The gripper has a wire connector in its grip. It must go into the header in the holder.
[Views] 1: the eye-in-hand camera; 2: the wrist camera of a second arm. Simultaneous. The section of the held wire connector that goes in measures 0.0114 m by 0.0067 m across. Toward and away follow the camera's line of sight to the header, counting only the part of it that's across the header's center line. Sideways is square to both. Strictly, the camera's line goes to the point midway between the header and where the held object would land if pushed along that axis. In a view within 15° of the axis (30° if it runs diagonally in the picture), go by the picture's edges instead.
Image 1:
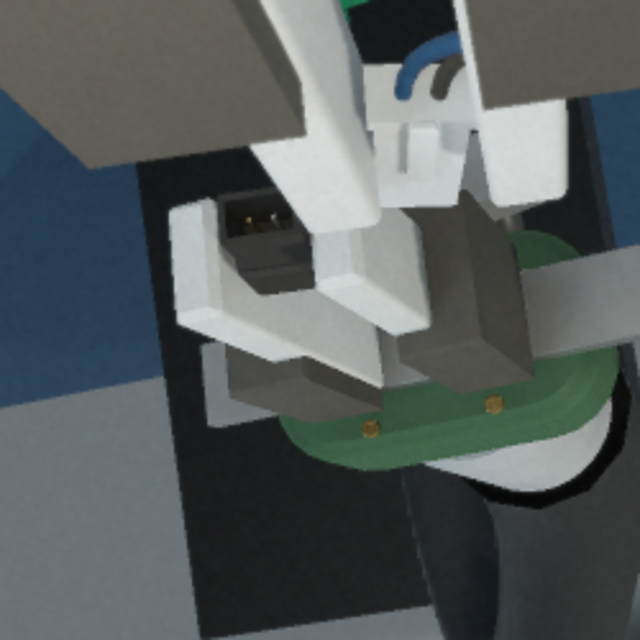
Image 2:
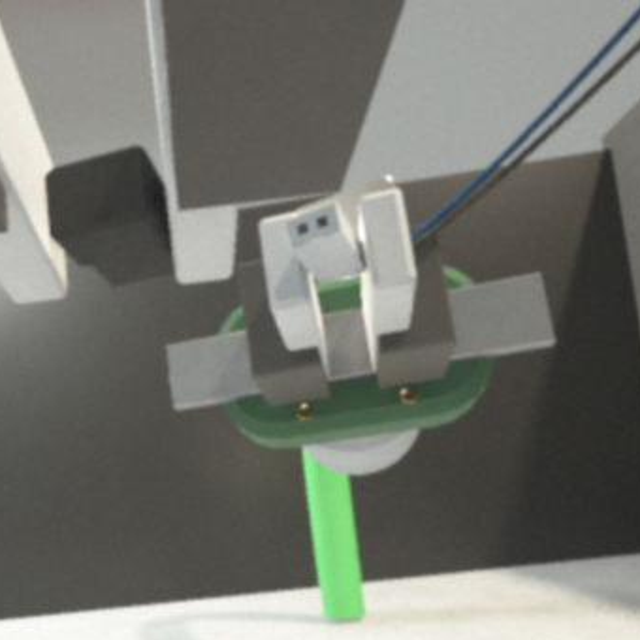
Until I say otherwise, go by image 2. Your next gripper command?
Swing the wire connector's tail end 11° left, pivoting on its tip. Turn it 3° counterclockwise, as seen from its tail end. Shift the wire connector 32.1 mm left and 3.4 mm toward the camera. Then slide it straight in.
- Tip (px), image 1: (414, 185)
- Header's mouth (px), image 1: (258, 214)
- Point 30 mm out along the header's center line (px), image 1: (192, 131)
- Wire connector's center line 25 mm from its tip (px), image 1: (420, 103)
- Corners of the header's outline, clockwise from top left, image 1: (223, 201), (289, 191), (293, 228), (226, 238)
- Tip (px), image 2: (312, 225)
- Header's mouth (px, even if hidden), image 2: (143, 255)
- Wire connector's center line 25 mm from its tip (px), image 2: (337, 261)
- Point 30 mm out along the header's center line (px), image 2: (185, 310)
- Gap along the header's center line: 26.3 mm
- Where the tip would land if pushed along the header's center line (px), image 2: (299, 157)
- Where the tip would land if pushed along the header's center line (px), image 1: (438, 250)
